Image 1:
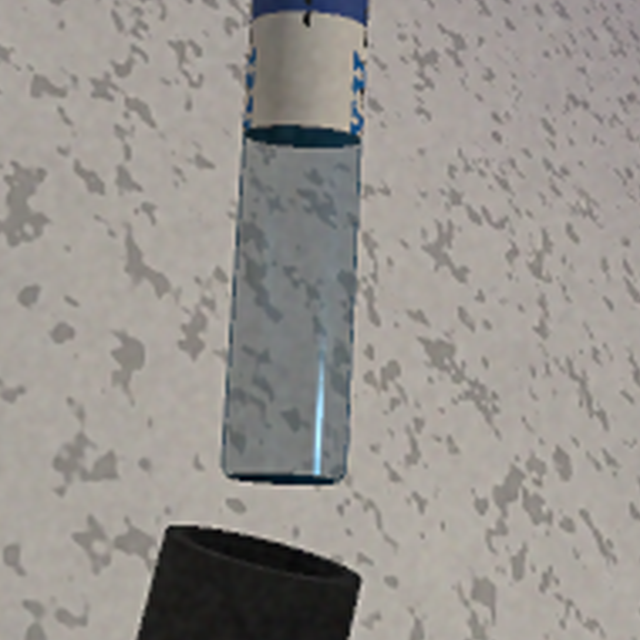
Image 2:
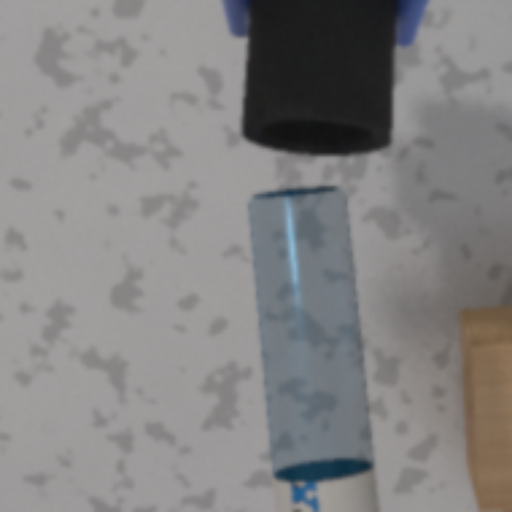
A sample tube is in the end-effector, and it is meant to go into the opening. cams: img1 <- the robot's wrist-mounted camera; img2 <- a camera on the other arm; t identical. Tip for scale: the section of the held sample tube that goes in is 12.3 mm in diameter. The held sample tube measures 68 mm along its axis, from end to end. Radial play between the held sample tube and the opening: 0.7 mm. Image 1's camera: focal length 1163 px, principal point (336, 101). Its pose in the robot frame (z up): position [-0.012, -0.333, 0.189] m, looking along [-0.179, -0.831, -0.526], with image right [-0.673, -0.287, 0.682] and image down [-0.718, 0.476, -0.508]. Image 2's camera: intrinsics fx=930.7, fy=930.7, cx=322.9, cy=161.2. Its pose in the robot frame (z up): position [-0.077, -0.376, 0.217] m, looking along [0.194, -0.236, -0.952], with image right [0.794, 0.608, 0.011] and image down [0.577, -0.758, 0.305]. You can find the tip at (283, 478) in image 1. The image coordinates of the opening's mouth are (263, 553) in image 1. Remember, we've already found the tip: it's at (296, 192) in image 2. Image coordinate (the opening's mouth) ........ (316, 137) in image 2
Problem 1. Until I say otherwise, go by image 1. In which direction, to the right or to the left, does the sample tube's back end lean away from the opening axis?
left
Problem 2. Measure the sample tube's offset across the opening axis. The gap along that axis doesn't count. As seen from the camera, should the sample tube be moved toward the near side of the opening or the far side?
near
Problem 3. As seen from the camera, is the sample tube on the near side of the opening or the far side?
far
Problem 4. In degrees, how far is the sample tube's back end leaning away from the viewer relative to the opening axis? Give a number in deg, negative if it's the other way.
-1
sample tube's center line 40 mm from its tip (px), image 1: (305, 78)
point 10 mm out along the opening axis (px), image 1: (290, 444)
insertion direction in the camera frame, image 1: [-0.24, 0.94, -0.23]
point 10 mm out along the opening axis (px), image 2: (312, 217)
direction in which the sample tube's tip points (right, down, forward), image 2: [-0.10, -0.99, 0.12]
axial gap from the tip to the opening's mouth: 6.6 mm
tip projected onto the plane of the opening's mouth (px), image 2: (299, 141)
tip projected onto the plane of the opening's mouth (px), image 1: (266, 548)
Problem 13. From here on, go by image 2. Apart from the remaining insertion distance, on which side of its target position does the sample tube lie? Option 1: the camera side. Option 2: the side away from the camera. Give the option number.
2
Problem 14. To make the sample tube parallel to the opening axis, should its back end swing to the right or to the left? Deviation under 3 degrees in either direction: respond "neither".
left
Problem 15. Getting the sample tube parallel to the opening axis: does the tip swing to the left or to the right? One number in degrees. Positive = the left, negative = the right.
-9
